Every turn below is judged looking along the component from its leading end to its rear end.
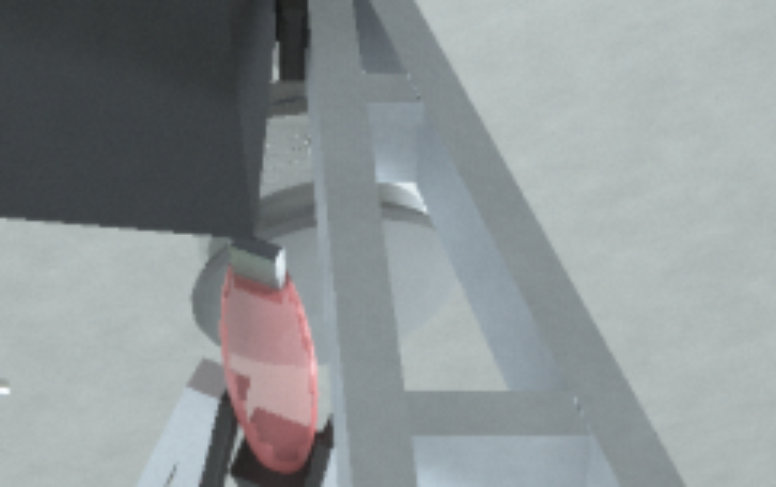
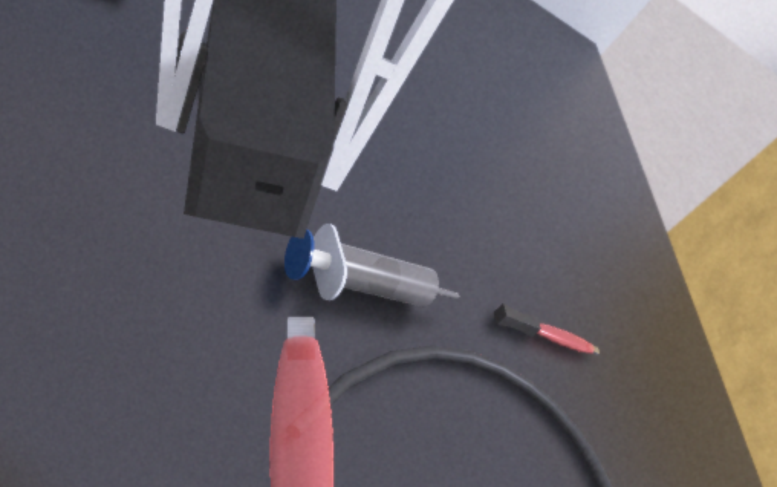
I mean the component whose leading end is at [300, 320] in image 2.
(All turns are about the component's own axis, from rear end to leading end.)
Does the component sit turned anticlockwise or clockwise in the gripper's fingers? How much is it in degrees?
0°
